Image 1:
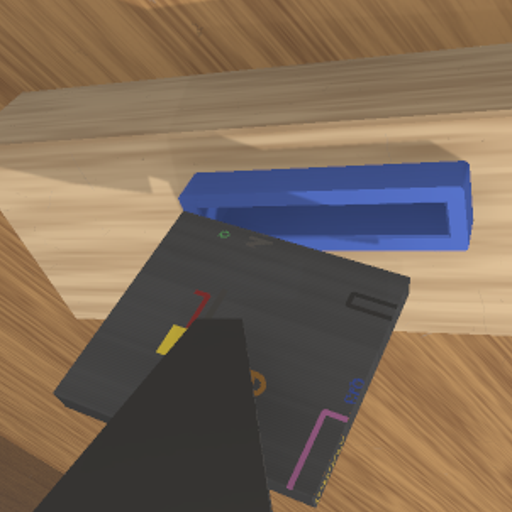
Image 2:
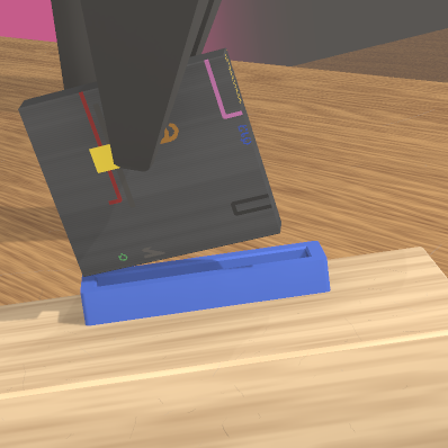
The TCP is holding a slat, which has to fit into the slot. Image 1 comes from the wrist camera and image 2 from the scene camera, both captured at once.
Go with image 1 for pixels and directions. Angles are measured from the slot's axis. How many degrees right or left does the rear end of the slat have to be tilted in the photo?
5° right.
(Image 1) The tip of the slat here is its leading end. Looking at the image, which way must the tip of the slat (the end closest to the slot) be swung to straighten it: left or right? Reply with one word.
left
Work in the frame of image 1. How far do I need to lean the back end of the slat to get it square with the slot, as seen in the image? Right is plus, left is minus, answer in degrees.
5°
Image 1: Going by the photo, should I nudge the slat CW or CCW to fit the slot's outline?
Nudge it 12° CCW.
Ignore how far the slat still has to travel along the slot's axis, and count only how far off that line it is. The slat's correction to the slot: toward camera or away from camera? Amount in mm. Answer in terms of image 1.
Toward camera, 4.2 mm.
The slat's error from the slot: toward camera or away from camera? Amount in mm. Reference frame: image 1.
Away from camera, 4.2 mm.
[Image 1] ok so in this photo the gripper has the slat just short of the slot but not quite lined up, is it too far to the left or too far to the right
too far to the left
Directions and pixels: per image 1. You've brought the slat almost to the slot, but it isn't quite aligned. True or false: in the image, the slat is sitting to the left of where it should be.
True
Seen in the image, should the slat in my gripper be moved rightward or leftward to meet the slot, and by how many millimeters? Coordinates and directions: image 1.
Rightward, 2.1 mm
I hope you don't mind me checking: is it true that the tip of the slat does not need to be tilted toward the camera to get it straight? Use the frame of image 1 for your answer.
Yes
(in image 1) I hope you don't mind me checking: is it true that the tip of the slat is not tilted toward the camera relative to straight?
No
